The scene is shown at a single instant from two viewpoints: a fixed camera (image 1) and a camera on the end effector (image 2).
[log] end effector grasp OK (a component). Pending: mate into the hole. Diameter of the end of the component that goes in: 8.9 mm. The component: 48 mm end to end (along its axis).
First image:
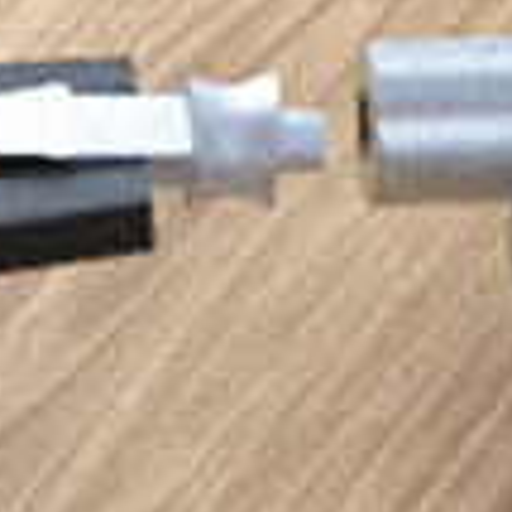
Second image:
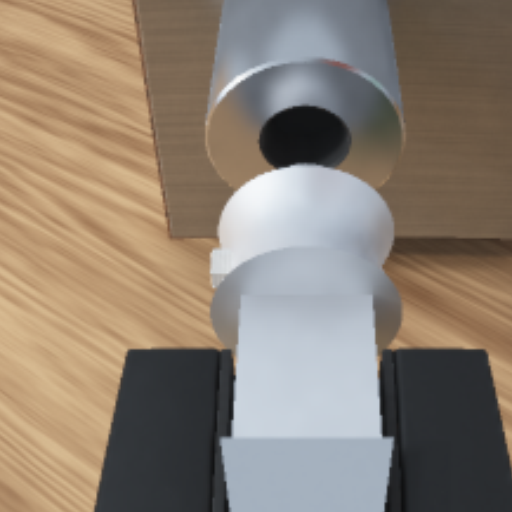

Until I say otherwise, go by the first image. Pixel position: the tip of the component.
(321, 142)

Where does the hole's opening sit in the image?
(364, 125)

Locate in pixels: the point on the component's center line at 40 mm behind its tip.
(47, 141)

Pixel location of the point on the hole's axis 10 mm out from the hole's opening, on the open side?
(295, 128)

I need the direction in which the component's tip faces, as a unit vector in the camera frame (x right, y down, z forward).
[1.00, 0.00, 0.09]

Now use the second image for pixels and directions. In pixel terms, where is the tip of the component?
(306, 192)

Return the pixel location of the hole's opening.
(305, 142)

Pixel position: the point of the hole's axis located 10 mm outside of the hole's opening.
(304, 198)

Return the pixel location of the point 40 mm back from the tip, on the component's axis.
(306, 490)

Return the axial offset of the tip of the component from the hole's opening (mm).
6.1 mm

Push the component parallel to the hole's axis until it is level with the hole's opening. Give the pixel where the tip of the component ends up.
(306, 158)

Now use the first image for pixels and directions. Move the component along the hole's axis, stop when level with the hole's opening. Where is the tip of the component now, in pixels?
(363, 140)

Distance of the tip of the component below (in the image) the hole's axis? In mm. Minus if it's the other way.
2.1

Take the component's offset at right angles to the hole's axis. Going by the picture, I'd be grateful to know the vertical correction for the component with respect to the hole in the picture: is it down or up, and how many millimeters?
Up, 2.1 mm

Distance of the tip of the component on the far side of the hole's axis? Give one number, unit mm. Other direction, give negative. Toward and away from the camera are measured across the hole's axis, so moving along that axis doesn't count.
1.5

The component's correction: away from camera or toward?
Toward the camera.

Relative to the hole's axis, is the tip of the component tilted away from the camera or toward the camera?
away
